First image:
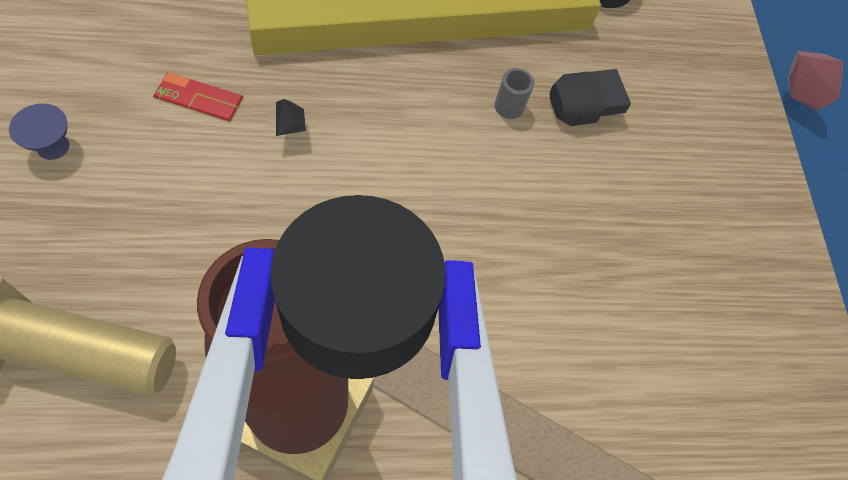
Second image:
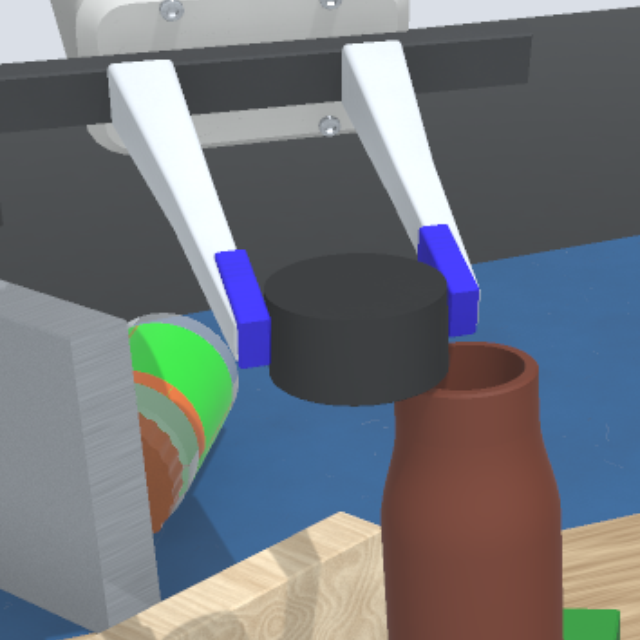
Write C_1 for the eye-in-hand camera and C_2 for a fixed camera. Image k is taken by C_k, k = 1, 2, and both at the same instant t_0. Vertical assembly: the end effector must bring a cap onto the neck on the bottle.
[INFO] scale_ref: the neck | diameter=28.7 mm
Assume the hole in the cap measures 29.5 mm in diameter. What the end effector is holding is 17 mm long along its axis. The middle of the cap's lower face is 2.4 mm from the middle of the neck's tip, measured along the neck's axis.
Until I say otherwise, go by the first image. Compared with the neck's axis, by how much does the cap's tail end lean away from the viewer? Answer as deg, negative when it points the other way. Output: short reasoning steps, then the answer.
If it were straight, the cap would be seen about 20° from end-on
It's seen about 22° from end-on
Its tail end leans 22 - 20 = 2° away from the viewer, so its leading end points toward the viewer
Answer: +2
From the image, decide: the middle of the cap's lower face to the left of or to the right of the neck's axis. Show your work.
Leading end at (358, 303), neck at (264, 296)
Gap along the axis ≈ 2.4 mm
Pushed straight on, it lands at (358, 307)
Its miss has a component of 92.2 px to the right
Scale that way ≈ 4.62 px/mm
Offset = 92.2 / 4.62 = 20.0 mm
Answer: right
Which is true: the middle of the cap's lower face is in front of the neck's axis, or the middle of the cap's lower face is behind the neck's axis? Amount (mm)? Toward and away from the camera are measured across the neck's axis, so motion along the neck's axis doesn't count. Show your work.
The first image: leading end at (358, 303), neck at (264, 296)
The second image: leading end at (359, 368), neck at (465, 367)
Let g be the gap along the axis, d the offset away from the first image's camera, and s the offset to the right in the first image
s ≈ 19.9 mm
In the first image it looks -7.6 mm out along the axis: 0.37 g + 0.92 d - 0.16 s = -7.6
In the second image it looks 0.4 mm out along the axis: 0.92 g - 0.33 d - 0.19 s = 0.4
Solving: g = 2.5 mm, d = -5.8 mm
Answer: in front, 5.8 mm
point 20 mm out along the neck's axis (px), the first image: (252, 260)
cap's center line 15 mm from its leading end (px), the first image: (359, 274)
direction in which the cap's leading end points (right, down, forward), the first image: [-0.09, 0.46, 0.88]
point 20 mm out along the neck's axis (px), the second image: (461, 271)
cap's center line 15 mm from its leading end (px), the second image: (356, 296)
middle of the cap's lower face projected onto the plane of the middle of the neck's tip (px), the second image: (360, 380)
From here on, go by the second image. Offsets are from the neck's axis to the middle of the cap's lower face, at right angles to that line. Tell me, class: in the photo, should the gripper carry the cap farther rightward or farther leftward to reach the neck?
It should carry it farther rightward.
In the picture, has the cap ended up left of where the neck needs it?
Yes
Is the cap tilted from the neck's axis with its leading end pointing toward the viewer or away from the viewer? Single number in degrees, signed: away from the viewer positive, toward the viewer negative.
+2
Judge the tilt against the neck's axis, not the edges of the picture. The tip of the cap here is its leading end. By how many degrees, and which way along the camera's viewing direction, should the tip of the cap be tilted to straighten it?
2° toward the camera
